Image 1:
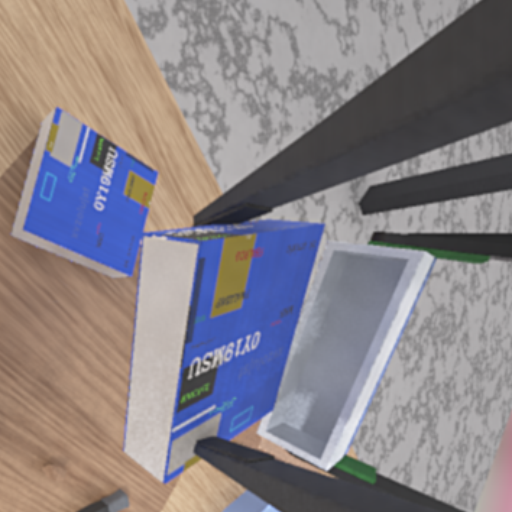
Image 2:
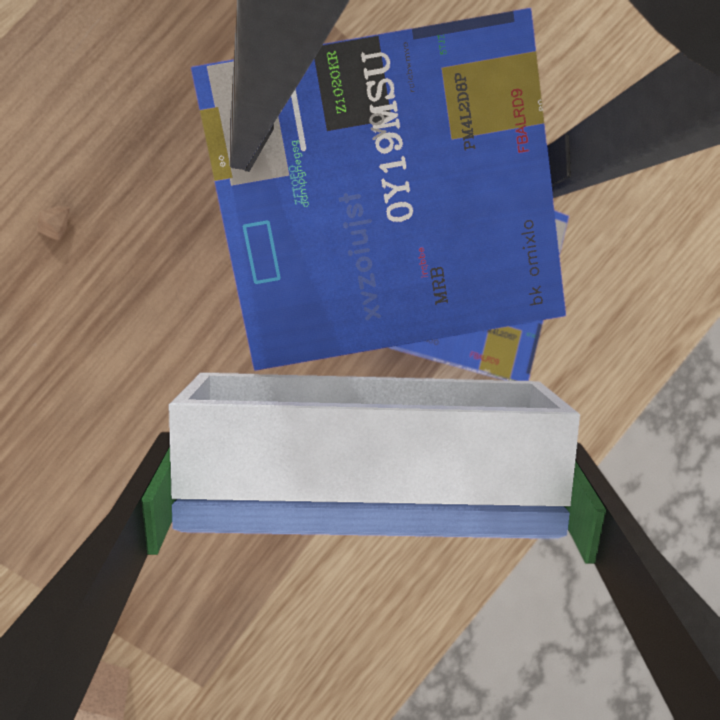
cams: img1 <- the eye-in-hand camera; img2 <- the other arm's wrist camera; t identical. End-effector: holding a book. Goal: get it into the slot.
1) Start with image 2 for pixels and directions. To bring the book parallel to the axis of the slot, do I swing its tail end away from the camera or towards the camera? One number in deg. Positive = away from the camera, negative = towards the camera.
0
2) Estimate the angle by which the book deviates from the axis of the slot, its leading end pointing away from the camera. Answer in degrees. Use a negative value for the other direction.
0
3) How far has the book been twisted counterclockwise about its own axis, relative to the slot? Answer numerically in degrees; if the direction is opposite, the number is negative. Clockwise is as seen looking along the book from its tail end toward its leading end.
0
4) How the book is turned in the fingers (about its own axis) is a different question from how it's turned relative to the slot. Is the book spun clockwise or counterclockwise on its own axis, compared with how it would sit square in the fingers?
Clockwise
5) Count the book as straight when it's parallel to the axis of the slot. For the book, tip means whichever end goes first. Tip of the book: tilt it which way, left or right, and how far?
12° to the left
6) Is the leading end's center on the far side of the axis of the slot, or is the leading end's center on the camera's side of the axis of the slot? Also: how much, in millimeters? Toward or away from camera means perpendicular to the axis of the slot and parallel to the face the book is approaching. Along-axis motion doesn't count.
Far side, 23.7 mm
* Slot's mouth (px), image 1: [327, 357]
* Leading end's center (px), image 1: [271, 319]
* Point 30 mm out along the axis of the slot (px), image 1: [301, 363]
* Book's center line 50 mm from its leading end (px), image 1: [206, 346]
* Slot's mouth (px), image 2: [373, 391]
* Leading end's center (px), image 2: [406, 337]
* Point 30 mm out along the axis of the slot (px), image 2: [378, 275]
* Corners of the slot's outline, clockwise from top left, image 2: [209, 375], [531, 383], [560, 408], [187, 399]
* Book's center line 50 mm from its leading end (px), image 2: [378, 163]
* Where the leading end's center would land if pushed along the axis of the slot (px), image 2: [404, 371]
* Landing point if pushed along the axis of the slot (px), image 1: [280, 319]
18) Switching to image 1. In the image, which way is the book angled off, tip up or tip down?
Tip up
